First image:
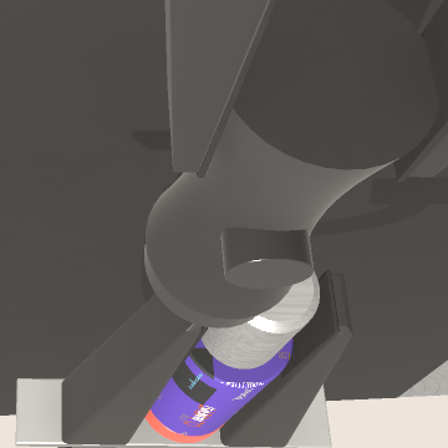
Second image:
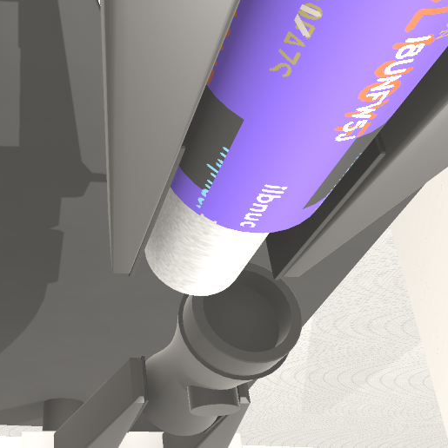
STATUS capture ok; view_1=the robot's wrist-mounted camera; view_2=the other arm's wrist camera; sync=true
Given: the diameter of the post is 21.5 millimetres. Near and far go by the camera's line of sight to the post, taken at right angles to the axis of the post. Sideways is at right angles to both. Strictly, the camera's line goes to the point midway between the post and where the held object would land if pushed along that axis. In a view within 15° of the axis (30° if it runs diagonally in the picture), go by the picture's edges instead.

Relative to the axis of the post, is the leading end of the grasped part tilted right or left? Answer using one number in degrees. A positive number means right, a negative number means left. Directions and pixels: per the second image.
0
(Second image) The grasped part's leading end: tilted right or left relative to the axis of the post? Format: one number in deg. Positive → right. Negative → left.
0
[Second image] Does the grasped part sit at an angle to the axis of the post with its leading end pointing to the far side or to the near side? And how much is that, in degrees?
0°
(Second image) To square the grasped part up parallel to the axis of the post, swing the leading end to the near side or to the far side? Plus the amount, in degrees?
0°
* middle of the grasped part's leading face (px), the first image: [211, 261]
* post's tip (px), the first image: [275, 283]
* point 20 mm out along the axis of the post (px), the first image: [301, 251]
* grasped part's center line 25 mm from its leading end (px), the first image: [241, 211]
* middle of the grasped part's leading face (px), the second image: [247, 309]
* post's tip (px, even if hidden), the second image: [190, 255]
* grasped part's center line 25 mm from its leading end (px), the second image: [218, 343]
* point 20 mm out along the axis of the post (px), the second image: [170, 291]
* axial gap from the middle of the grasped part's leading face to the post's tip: 22.1 mm
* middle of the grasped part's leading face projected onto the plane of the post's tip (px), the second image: [279, 270]
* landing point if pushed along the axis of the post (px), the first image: [190, 296]
